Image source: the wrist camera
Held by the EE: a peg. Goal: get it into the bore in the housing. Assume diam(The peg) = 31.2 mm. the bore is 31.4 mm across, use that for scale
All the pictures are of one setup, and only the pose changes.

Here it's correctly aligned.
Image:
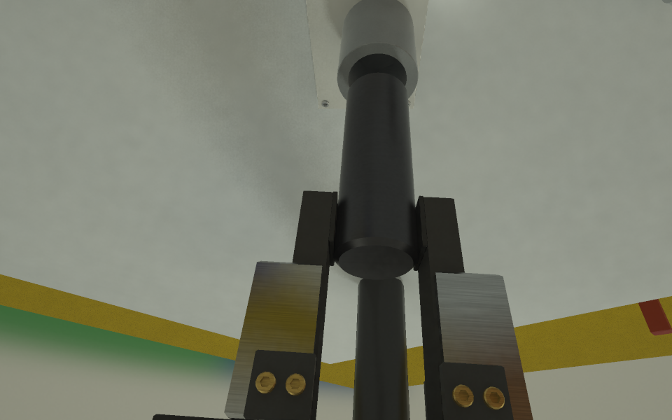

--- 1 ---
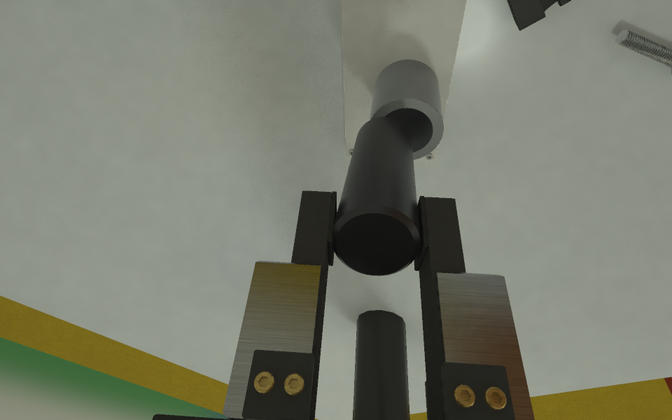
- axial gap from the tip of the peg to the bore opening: 11 mm

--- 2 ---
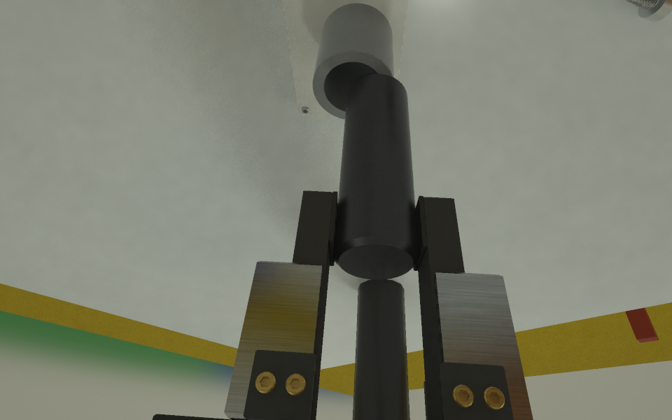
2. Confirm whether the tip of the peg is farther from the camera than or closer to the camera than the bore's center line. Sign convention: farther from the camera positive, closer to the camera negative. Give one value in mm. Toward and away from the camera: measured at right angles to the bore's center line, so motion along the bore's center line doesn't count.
0
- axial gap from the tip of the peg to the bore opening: 7 mm

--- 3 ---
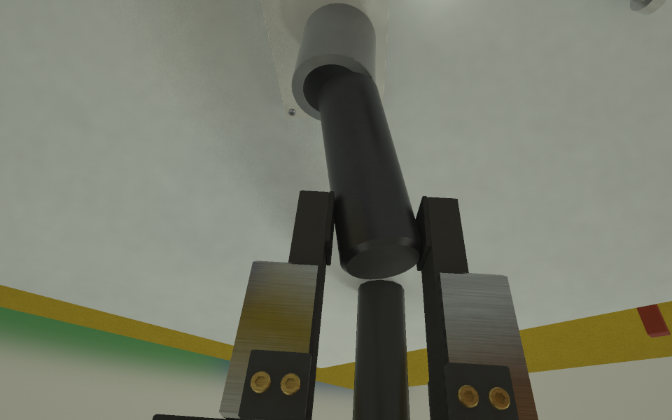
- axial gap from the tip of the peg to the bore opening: 3 mm

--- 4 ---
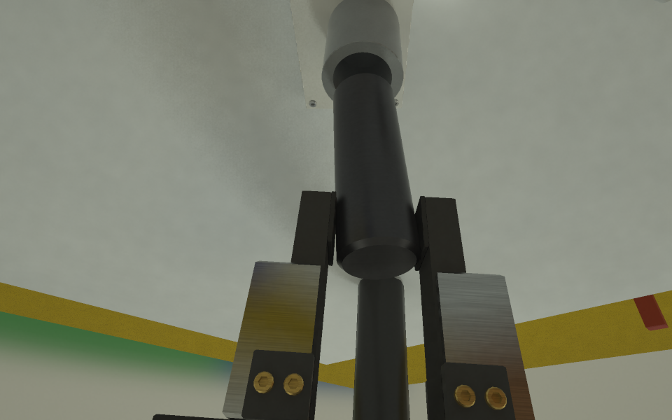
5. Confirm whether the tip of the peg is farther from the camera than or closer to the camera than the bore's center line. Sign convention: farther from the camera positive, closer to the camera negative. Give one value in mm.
2
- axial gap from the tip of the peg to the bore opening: 12 mm

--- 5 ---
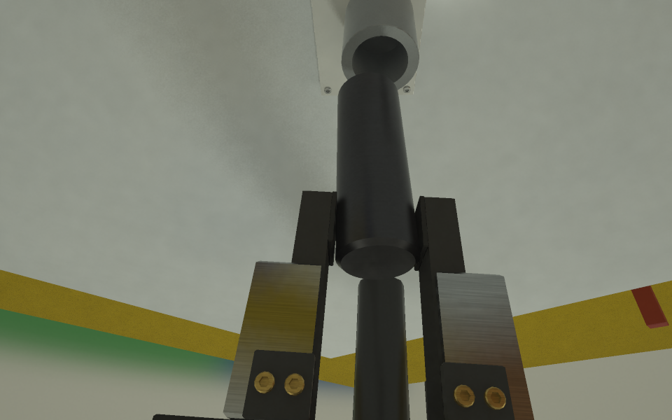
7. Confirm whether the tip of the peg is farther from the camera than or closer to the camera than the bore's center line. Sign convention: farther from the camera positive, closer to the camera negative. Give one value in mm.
0
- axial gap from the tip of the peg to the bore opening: 29 mm

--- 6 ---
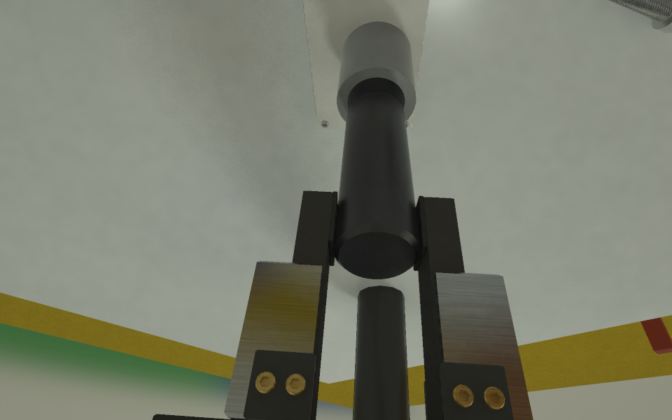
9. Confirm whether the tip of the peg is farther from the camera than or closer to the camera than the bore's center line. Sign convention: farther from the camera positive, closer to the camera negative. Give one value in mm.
3
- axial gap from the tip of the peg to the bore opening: 8 mm

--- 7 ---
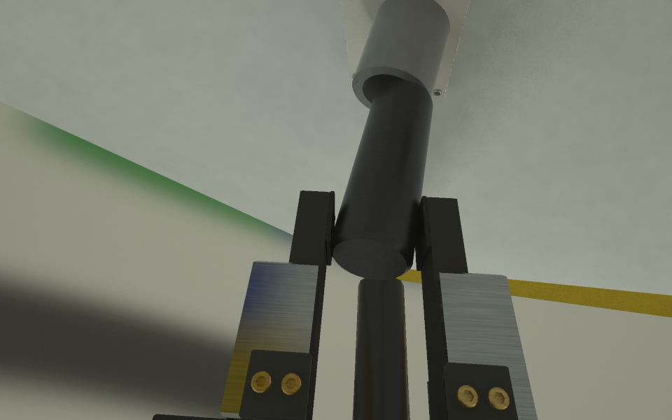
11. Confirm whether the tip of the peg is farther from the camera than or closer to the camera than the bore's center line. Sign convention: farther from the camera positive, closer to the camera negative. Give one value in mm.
-5
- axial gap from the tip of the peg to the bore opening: 7 mm
